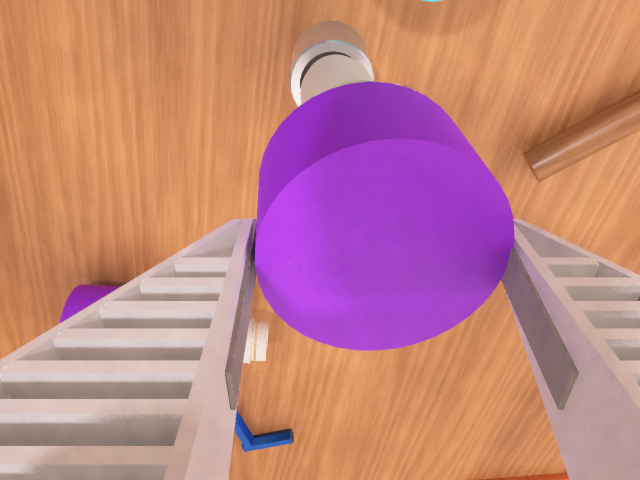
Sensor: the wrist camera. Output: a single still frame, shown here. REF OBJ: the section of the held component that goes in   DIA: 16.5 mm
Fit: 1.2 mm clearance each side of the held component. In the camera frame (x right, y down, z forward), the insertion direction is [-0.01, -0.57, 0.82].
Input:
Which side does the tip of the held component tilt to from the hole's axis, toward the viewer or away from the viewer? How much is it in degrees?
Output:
1° away

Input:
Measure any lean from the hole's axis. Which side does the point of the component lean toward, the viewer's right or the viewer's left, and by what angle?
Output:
The viewer's left, 4°

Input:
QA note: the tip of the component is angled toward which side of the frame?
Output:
Left

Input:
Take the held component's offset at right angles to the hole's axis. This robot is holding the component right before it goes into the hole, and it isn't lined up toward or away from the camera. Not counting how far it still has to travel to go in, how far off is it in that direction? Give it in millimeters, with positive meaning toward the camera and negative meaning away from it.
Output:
+4 mm

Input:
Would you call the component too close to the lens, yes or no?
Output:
Yes

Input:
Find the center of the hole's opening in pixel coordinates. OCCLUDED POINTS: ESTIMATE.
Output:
[332, 84]

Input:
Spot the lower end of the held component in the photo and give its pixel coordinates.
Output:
[334, 85]

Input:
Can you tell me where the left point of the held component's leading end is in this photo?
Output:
[305, 88]

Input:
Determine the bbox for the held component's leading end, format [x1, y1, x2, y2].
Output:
[305, 55, 363, 113]

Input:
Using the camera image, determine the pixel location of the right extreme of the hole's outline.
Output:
[364, 81]

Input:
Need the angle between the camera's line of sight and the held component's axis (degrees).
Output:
19

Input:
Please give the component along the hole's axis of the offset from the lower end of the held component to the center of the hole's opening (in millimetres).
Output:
12

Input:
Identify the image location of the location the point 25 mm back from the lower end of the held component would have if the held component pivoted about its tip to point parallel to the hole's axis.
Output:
[338, 122]

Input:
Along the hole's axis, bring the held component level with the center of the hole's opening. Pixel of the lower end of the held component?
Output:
[333, 70]

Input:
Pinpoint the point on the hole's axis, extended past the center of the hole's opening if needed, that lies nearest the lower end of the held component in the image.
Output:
[333, 100]
